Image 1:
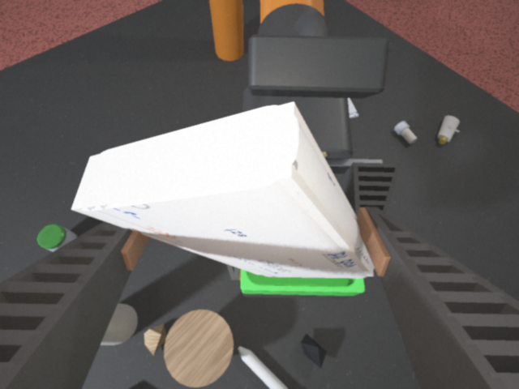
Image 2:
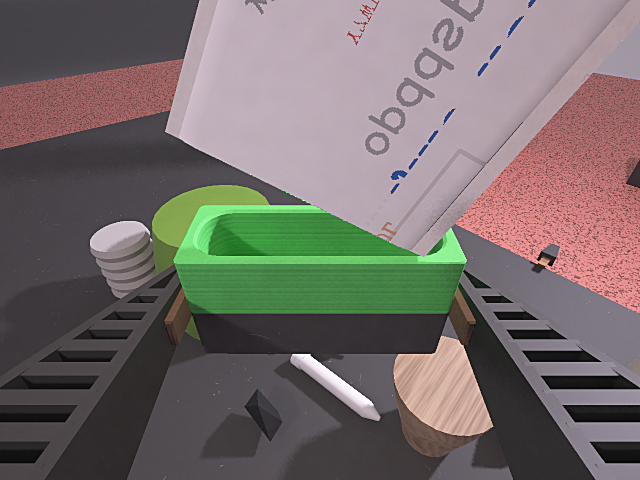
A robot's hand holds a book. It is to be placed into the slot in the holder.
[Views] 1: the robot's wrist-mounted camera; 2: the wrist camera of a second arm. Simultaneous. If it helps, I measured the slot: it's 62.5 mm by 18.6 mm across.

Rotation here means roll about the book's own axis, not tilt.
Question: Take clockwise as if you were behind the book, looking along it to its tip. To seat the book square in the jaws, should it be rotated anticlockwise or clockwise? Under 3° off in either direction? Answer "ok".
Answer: anticlockwise

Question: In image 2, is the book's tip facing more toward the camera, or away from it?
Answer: away

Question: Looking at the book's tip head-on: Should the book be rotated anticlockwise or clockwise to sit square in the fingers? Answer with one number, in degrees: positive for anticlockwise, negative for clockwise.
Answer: -3.9

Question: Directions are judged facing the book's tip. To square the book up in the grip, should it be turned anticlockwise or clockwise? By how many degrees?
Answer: 3.9° clockwise

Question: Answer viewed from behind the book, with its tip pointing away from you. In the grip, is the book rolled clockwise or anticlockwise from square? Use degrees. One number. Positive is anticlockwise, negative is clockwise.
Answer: -3.9
